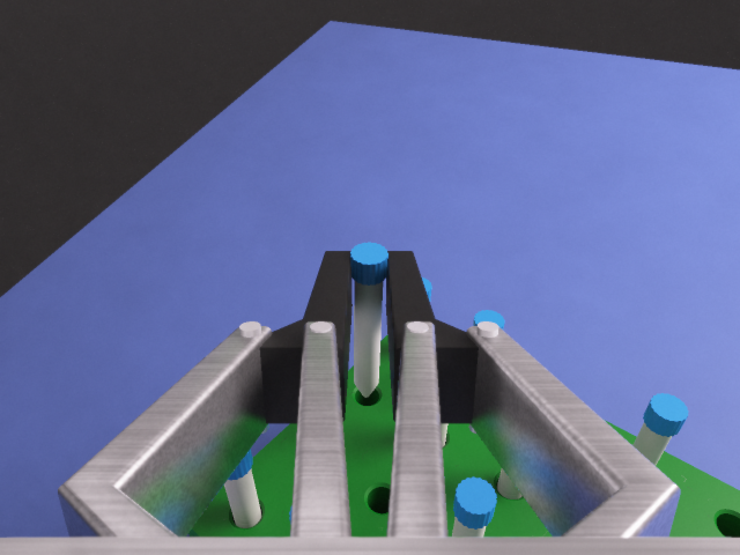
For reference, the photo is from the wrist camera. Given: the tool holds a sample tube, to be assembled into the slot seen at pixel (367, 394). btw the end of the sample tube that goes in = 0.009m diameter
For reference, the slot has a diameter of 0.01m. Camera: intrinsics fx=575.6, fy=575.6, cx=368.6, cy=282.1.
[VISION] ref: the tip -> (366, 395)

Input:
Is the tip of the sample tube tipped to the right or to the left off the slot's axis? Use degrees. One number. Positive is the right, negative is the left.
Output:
-1.1
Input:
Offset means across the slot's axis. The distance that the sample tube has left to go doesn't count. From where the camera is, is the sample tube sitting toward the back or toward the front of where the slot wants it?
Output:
front
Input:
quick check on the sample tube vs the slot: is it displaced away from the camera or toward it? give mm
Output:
toward the camera, 13 mm
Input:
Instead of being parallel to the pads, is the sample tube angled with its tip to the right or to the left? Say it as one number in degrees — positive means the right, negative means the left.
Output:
-1.1
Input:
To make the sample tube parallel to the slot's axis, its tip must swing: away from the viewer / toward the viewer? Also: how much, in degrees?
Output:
0.0°
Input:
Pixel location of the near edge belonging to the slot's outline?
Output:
(367, 404)
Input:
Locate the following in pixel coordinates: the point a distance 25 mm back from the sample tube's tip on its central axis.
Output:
(367, 347)
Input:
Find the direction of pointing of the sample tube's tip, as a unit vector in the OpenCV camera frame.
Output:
[-0.02, 0.77, 0.63]
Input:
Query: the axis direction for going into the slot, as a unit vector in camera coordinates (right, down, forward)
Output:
[0.00, 0.77, 0.63]
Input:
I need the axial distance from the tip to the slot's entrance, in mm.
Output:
15
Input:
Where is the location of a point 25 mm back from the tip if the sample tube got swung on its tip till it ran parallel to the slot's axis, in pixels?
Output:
(365, 347)
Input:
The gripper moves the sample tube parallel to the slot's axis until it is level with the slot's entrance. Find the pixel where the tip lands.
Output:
(366, 420)
